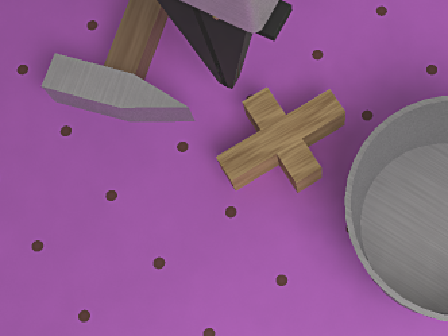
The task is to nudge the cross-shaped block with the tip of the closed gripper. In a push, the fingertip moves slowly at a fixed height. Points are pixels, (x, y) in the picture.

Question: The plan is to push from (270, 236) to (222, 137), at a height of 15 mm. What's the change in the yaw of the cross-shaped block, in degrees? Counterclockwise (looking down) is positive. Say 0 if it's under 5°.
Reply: -42
